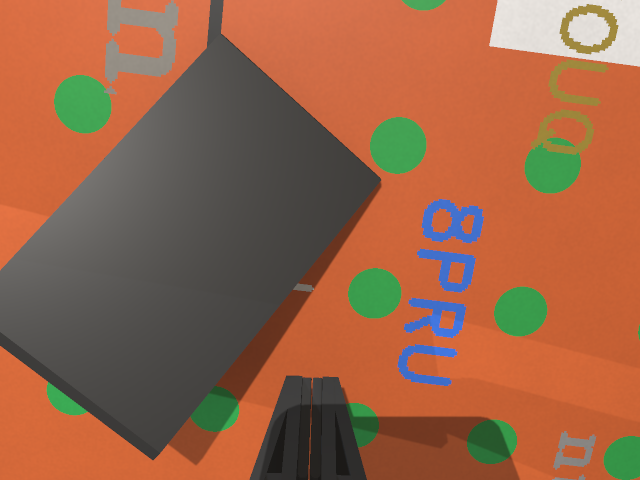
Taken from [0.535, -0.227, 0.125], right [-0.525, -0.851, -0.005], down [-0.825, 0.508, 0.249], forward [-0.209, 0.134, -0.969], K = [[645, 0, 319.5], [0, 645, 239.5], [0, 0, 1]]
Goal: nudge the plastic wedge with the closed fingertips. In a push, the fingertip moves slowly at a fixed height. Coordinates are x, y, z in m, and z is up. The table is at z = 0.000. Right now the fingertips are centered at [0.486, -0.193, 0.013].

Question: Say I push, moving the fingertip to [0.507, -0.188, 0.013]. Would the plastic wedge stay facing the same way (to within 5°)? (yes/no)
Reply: yes

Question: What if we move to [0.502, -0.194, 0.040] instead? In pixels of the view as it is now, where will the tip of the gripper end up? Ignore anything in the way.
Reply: [252, 399]
